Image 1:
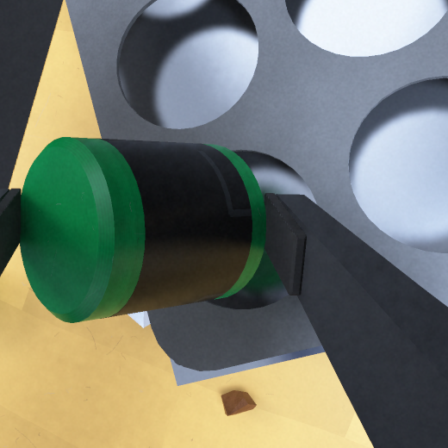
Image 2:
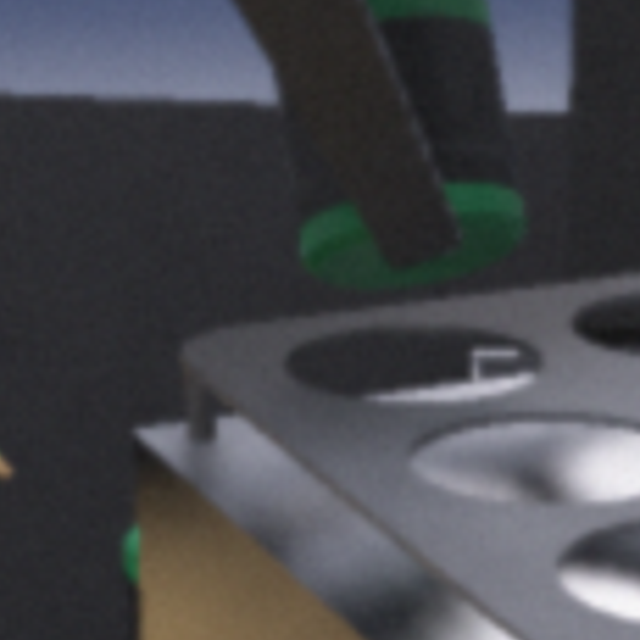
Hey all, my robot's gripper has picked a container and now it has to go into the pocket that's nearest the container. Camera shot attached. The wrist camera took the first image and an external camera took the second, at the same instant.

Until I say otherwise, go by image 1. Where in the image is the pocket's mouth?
[237, 228]

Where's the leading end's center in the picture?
[213, 220]

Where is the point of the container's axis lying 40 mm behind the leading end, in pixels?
[67, 229]

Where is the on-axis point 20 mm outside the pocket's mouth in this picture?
[218, 223]

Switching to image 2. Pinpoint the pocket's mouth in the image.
[414, 361]

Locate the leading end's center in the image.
[417, 258]

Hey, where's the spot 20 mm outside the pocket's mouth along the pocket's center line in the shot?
[413, 242]

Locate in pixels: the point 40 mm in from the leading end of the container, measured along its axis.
[378, 23]

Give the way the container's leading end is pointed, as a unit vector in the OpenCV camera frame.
[0.16, 0.98, -0.15]

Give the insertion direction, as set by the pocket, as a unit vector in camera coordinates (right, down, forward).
[0.01, 0.93, 0.38]

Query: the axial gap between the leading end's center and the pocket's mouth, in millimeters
17 mm

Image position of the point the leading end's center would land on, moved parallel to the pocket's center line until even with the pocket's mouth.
[418, 357]

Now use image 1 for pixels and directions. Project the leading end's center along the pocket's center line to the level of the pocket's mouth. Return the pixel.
[229, 225]

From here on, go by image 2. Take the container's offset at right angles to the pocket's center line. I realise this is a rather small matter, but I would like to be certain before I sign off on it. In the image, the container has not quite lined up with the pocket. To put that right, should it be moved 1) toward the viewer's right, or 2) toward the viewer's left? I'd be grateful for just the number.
2

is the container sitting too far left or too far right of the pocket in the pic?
too far right

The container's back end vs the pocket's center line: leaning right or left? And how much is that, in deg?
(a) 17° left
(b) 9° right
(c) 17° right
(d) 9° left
d

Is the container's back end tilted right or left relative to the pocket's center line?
Left

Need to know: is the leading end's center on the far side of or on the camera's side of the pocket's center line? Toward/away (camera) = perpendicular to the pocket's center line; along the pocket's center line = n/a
Far side

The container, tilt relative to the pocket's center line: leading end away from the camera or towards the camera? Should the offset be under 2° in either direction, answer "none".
Towards

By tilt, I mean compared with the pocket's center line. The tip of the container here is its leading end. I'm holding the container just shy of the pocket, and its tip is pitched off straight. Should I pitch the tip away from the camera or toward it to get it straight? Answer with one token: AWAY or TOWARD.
AWAY
